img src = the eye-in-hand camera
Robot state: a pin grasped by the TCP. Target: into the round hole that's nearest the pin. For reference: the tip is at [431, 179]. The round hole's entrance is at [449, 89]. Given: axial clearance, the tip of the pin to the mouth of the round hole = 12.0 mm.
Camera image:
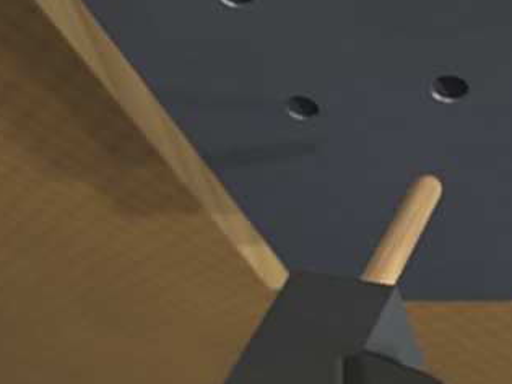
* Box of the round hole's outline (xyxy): [432, 77, 466, 100]
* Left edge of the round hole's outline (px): [432, 86]
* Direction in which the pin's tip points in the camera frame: [0.46, -0.74, 0.48]
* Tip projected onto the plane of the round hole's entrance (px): [442, 118]

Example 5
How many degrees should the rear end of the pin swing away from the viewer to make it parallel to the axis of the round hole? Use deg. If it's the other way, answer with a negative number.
6

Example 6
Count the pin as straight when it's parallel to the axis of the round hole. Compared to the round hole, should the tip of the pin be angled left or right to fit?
Left.

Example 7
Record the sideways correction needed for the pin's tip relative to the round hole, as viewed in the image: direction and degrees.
Left, 13°

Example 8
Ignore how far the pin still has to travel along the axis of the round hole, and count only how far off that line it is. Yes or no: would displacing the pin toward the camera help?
Yes

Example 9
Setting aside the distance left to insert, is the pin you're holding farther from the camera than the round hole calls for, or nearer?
Farther
